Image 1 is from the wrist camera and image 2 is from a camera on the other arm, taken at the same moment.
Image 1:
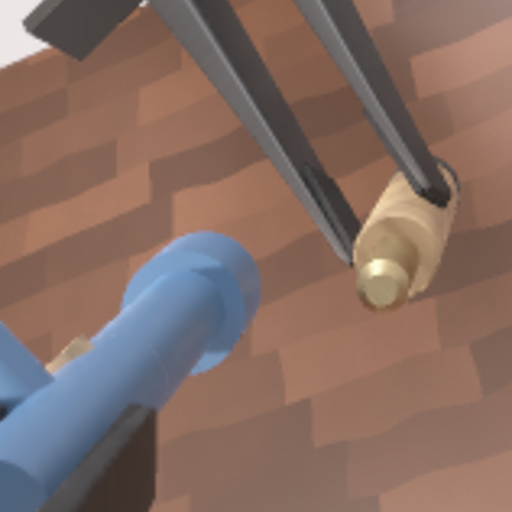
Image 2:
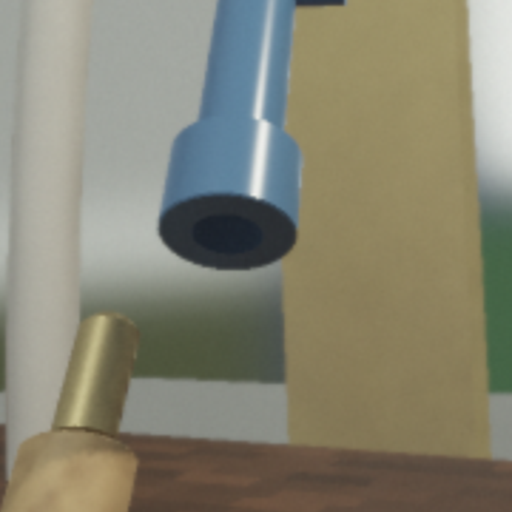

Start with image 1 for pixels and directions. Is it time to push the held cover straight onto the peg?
No. Shift the held cover 28.5 mm to the right. Then guide it straight on.
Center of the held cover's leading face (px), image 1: (204, 289)
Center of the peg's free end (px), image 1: (381, 289)
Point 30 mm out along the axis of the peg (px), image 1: (352, 355)
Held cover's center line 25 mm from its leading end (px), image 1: (160, 337)
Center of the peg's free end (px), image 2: (112, 320)
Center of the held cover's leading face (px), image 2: (227, 234)
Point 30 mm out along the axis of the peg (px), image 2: (151, 160)
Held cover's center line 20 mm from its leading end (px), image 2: (241, 121)
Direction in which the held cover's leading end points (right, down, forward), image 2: [0.04, 0.74, -0.67]
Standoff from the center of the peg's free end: 1.6 mm
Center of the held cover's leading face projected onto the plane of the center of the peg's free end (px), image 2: (225, 245)
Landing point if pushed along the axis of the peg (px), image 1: (207, 286)
